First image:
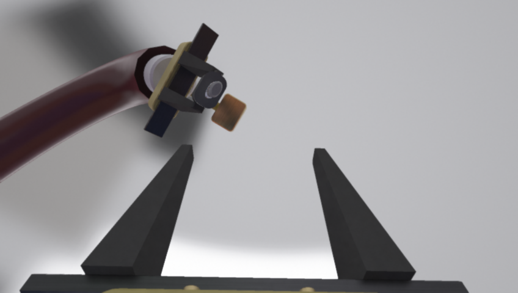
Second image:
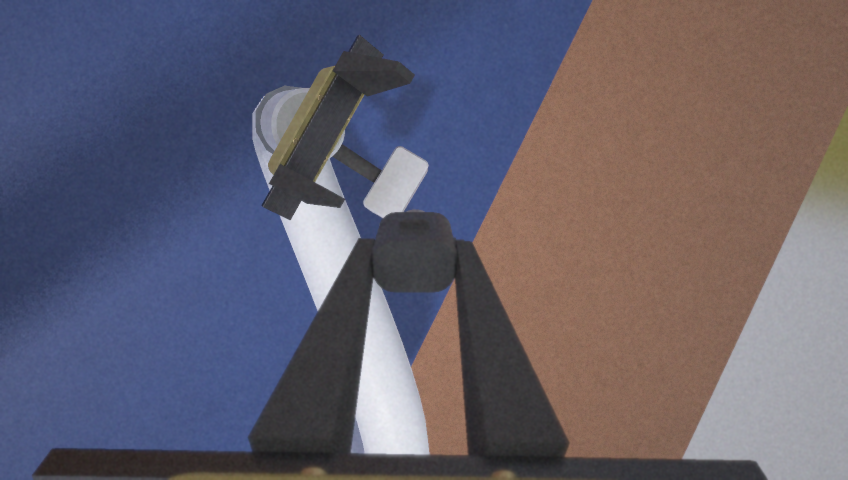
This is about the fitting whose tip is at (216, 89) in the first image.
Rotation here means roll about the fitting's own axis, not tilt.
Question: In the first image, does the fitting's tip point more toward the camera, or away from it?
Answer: Toward
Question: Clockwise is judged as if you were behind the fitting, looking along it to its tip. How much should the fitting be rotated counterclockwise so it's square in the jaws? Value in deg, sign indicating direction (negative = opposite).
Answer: -1
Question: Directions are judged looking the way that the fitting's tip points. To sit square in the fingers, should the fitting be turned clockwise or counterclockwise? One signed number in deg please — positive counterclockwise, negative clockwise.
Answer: -1
